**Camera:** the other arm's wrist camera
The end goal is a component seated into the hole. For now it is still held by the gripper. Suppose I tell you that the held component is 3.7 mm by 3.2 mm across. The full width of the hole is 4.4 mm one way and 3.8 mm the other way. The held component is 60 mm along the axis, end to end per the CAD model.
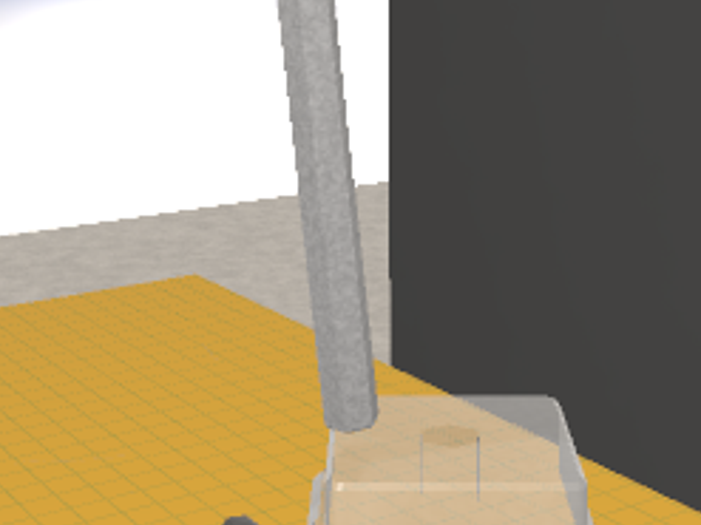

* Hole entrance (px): (450, 435)
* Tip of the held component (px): (352, 422)
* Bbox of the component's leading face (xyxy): [325, 411, 378, 434]
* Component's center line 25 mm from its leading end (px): (310, 43)
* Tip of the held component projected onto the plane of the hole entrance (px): (352, 455)
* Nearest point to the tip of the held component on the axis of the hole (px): (450, 404)
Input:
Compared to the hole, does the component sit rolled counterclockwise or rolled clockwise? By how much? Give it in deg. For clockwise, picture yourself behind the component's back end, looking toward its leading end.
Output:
Clockwise, 12°
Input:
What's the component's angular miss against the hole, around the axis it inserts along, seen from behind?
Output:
12 degrees clockwise
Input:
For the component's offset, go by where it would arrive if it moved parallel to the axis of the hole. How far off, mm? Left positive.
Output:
6.5 mm
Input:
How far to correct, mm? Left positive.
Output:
-6.5 mm
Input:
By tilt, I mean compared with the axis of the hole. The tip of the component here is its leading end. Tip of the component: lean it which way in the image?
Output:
Left
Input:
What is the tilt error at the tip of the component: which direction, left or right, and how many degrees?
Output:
Right, 5°
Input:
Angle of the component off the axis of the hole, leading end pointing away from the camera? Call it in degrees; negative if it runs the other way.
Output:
4
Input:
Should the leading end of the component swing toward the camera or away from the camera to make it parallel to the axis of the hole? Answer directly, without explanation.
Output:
Toward
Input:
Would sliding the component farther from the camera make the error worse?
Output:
No
